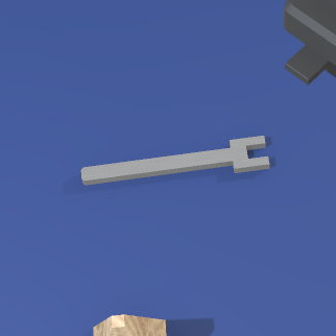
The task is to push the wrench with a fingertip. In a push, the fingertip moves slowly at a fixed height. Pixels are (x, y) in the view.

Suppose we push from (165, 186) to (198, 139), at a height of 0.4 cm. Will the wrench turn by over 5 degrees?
Yes
